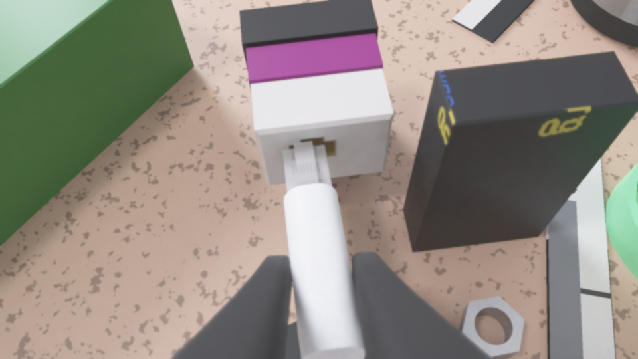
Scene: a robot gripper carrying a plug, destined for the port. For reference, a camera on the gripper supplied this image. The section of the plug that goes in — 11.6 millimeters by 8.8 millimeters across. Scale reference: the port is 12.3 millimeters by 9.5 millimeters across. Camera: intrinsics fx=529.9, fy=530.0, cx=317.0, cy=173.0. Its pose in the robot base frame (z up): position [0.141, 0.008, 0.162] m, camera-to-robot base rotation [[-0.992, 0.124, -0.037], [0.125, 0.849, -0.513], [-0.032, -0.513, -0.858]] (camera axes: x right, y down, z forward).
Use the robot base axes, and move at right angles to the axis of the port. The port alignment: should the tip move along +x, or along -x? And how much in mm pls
-x, 3 mm
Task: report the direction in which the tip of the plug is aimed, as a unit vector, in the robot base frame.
[0.00, -0.99, -0.10]
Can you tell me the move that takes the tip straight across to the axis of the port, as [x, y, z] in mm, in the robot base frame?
[-2.7, 0.0, -1.2]
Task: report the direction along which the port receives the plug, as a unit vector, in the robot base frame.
[0.00, -1.00, 0.00]
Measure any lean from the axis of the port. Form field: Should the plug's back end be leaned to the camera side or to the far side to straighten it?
The back end should be leaned 6° to the far side.
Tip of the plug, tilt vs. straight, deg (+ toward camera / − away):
-6°
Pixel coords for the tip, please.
(304, 154)
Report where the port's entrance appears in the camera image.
(313, 150)
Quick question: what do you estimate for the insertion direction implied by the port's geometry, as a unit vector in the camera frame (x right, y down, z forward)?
[-0.13, -0.85, 0.51]
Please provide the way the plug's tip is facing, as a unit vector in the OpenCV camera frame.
[-0.13, -0.79, 0.60]
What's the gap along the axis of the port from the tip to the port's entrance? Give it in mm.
2 mm
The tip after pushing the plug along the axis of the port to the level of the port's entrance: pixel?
(303, 149)
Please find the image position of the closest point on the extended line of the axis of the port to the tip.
(313, 155)
